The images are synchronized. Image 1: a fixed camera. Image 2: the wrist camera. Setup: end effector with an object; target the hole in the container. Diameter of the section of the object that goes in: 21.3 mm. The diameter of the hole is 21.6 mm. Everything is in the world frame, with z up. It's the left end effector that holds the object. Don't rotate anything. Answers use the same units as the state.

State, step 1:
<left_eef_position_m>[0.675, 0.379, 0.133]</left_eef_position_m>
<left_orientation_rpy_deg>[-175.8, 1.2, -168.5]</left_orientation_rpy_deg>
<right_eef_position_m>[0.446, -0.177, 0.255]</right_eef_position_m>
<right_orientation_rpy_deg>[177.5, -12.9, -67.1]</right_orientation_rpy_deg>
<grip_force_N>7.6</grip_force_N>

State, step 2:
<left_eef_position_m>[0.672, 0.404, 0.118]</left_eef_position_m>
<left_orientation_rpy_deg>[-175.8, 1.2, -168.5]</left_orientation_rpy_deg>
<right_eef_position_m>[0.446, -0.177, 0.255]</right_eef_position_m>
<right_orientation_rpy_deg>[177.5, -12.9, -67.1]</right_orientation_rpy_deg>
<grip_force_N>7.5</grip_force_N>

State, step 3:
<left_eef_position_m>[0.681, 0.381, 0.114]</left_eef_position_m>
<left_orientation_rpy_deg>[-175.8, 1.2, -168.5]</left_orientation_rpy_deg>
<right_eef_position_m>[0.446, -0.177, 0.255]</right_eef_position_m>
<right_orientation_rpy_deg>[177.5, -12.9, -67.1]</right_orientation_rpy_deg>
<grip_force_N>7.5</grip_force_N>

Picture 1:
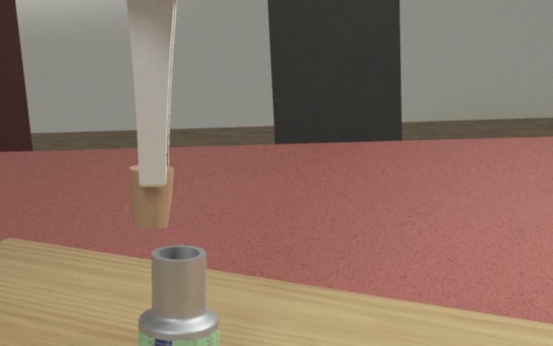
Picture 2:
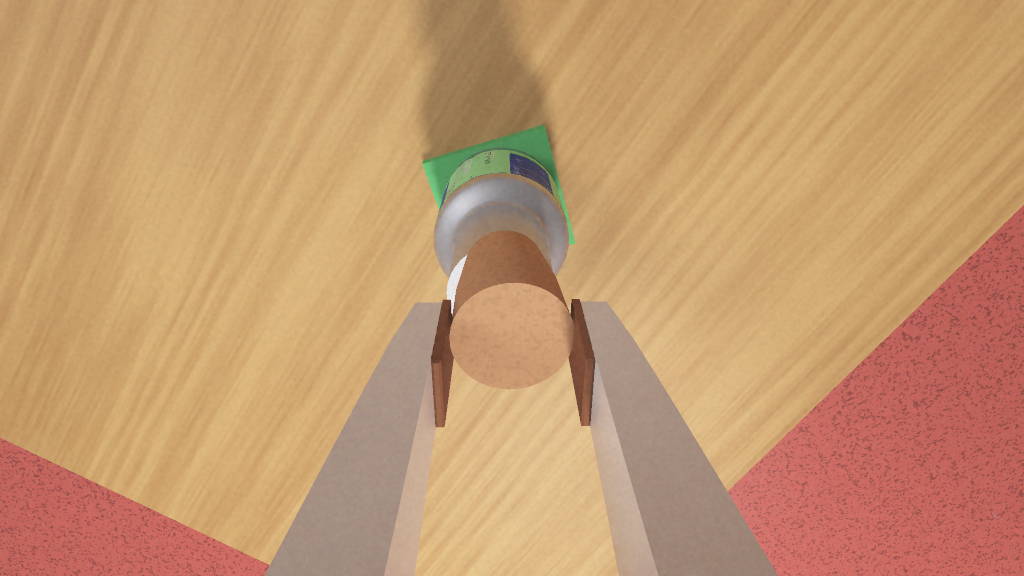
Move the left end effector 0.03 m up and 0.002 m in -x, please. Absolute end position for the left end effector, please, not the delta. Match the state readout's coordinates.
[0.679, 0.381, 0.144]
